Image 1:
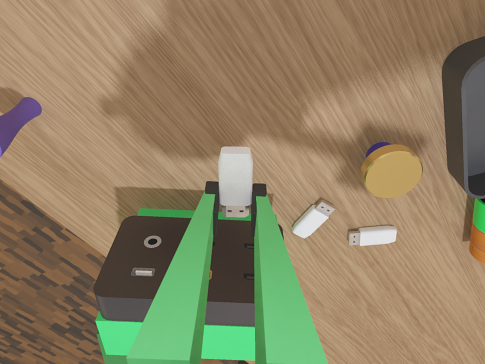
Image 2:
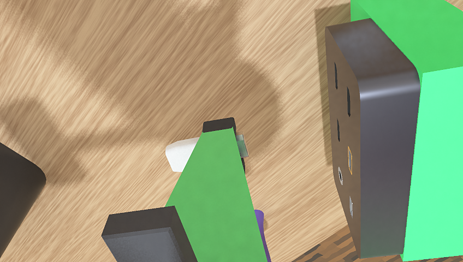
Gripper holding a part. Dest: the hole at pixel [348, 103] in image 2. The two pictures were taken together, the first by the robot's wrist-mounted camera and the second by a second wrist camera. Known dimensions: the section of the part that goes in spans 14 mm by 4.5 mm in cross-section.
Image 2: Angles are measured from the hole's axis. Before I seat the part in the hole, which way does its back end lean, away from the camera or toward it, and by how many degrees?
Away from the camera, by 2 degrees.

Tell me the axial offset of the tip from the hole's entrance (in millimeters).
49.7 mm

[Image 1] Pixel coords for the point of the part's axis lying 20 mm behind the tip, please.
(235, 183)

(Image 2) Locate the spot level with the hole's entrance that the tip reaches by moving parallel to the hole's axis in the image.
(349, 129)

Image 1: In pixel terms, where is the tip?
(235, 214)

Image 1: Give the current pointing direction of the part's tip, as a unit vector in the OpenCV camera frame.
[-0.01, 0.82, 0.57]

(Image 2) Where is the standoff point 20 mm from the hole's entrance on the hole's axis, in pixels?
(304, 110)

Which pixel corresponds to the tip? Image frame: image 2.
(246, 145)

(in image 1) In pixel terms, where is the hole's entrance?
(255, 276)

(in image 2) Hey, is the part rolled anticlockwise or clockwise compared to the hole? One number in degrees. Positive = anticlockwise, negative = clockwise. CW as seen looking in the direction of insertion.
0

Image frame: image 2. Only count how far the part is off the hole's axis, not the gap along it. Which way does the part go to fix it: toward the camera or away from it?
Toward the camera, 7.3 mm.

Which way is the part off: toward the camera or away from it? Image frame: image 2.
Away from the camera, 7.3 mm.

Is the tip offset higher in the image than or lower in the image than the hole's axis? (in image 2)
lower

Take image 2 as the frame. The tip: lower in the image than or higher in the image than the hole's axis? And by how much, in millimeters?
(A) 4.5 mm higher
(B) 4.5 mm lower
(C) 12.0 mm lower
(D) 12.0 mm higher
C

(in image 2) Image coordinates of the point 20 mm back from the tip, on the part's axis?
(206, 152)

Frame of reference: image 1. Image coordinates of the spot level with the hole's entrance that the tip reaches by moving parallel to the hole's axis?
(232, 277)

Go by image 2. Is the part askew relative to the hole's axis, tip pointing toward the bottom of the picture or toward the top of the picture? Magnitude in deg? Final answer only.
up, 1°
